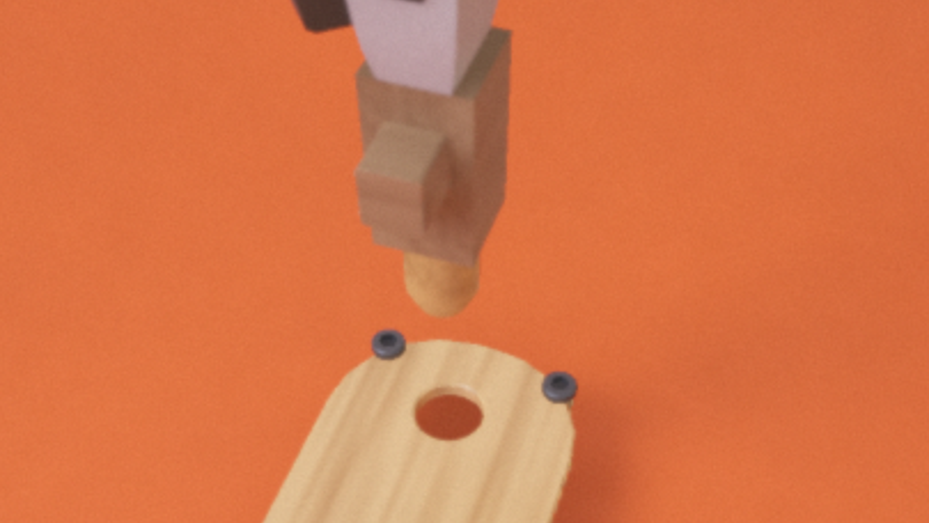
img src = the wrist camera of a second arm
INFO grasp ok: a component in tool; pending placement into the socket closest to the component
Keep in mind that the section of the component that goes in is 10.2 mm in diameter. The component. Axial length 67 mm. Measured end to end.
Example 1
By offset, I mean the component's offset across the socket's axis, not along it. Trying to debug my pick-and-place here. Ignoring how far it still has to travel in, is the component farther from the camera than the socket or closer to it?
Farther

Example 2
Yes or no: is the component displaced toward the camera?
No

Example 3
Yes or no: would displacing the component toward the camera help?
Yes
